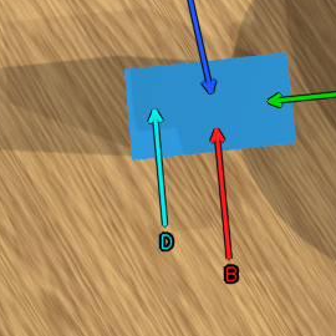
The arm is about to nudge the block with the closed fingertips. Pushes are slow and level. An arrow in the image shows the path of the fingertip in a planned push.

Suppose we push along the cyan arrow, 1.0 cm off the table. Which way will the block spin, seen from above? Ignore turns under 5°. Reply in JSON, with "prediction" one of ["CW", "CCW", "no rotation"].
{"prediction": "CW"}
